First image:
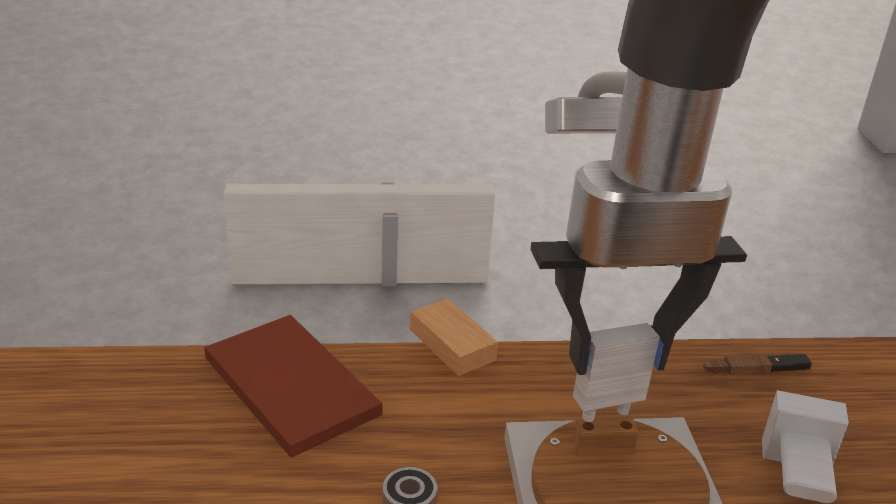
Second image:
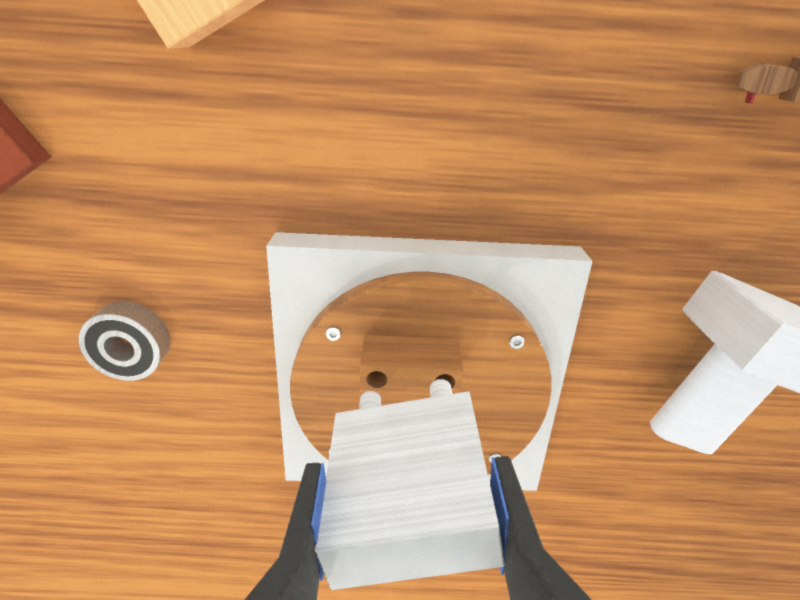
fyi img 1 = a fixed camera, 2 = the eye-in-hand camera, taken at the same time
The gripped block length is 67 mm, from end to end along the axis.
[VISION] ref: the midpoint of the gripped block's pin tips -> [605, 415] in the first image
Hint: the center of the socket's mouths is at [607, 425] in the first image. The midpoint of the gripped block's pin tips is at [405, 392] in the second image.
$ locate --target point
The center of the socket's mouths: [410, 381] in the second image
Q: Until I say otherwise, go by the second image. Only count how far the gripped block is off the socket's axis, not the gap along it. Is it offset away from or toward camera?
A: Toward
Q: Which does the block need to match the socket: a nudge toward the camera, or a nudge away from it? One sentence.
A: It needs a nudge away from the camera.
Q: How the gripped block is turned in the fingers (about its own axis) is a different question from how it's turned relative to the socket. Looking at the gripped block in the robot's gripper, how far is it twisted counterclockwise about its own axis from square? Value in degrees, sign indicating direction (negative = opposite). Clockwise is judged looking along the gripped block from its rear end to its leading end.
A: 9
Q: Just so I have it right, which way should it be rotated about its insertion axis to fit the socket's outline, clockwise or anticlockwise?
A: Clockwise
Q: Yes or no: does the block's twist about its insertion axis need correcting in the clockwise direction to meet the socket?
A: Yes
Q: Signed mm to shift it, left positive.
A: -2 mm
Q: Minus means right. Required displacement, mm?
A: -2 mm
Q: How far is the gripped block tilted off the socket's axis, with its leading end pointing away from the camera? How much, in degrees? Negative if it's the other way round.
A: 1
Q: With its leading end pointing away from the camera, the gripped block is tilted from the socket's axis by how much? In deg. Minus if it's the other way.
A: 1
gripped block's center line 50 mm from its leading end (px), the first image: [617, 356]
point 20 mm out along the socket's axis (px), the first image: [611, 403]
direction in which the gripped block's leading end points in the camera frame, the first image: [-0.07, 0.85, 0.52]
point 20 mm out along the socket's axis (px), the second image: [411, 416]
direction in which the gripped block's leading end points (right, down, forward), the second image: [-0.01, -0.45, 0.89]
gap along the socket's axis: 8 mm
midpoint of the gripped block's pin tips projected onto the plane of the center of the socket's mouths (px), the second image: [405, 379]
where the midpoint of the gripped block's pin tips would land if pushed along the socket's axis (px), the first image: [603, 424]
